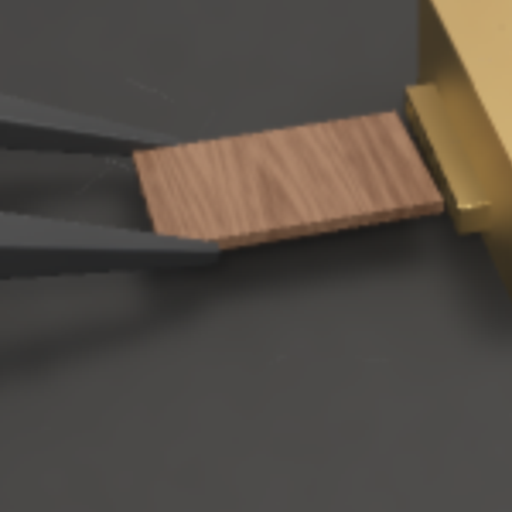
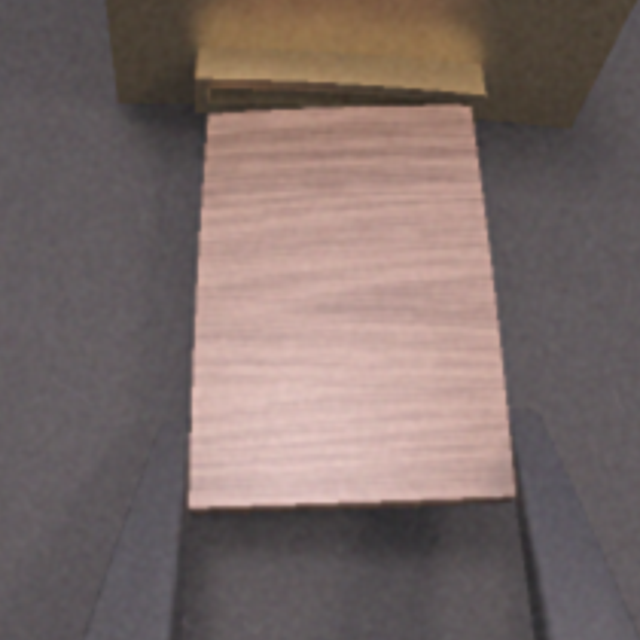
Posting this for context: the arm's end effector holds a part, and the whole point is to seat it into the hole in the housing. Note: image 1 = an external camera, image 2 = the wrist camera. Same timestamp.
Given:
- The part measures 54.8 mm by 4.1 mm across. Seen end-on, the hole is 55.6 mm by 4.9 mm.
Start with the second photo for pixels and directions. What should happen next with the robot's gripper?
Twist the part 8° clockwise, as seen from its tail end. Then push it straight in.
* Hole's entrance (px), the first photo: [431, 158]
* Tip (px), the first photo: [418, 159]
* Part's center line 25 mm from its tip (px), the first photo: [340, 172]
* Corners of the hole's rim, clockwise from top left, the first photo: [407, 99], [456, 209], [456, 222], [407, 111]
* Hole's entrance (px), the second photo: [340, 100]
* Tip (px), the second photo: [339, 113]
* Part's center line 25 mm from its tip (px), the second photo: [342, 207]
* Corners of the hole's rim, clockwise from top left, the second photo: [209, 88], [470, 103], [464, 117], [209, 103]
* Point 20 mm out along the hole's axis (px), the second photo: [342, 172]
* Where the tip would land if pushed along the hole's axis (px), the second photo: [339, 99]
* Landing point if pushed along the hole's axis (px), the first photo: [431, 157]
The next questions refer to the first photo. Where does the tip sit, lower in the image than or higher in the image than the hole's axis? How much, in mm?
0.3 mm higher
